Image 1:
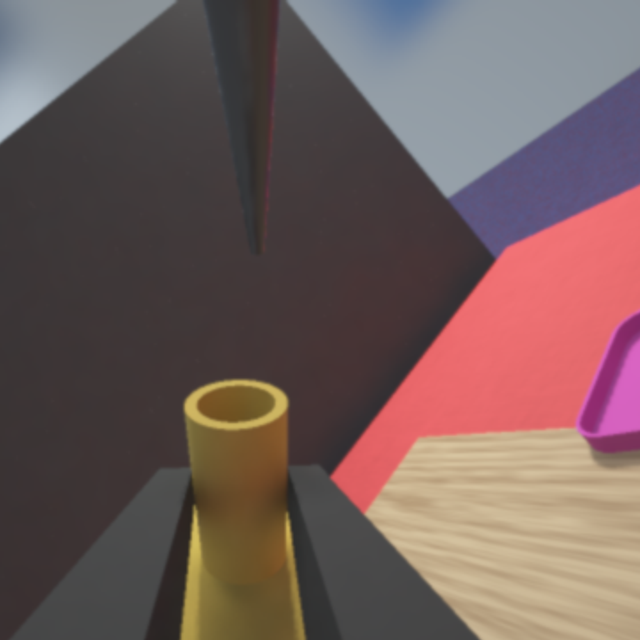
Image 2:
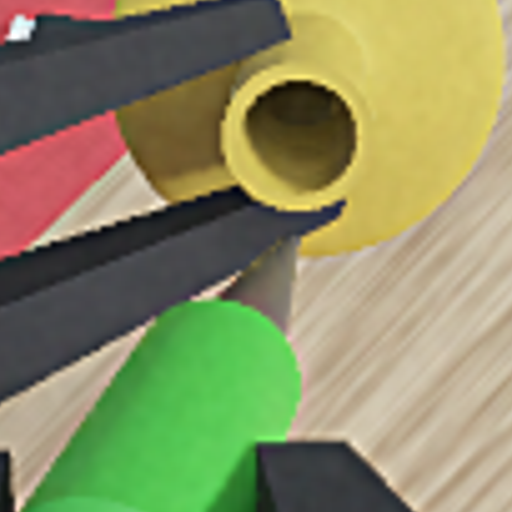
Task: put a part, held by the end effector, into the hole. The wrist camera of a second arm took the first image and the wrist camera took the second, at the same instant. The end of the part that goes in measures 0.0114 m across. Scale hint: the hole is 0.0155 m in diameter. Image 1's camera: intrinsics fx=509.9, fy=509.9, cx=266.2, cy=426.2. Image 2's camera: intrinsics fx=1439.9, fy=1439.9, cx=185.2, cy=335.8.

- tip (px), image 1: (257, 252)
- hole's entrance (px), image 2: (298, 137)

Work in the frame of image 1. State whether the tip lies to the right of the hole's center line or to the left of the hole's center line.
right

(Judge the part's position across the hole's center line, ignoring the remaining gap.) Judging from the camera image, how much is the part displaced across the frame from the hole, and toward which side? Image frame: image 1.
4.8 mm toward the right
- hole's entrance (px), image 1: (236, 402)
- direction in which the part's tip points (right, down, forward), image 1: [0.05, 0.78, 0.63]

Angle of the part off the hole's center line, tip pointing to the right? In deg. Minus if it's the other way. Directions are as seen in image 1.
+2

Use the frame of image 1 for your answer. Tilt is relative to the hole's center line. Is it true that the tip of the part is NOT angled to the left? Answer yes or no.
yes
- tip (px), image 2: (290, 242)
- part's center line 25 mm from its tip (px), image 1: (246, 65)
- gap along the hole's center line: 28.6 mm
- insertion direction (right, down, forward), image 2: [0.09, -0.37, 0.92]

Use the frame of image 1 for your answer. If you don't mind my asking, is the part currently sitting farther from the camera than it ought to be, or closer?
closer
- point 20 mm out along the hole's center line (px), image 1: (231, 301)
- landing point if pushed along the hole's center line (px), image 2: (295, 175)
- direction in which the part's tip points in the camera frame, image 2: [0.23, -0.37, 0.90]
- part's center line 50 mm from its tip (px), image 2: (189, 429)
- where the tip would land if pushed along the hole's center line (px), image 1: (261, 406)

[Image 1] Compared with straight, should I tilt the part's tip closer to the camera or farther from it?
Closer to the camera.
